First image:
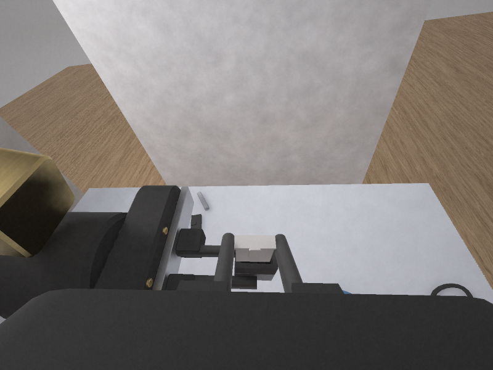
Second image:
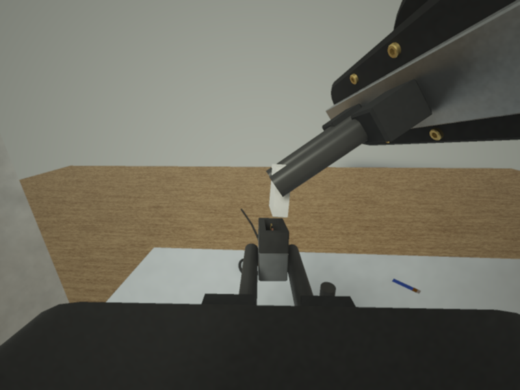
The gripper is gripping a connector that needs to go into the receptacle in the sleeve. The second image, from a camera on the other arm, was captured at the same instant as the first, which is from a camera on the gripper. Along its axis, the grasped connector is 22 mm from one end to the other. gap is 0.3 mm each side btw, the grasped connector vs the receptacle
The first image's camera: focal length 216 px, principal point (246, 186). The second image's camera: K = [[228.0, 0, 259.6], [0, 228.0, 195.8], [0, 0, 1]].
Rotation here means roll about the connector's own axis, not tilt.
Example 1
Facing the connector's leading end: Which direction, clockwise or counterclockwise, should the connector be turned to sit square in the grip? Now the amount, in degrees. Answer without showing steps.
1° counterclockwise
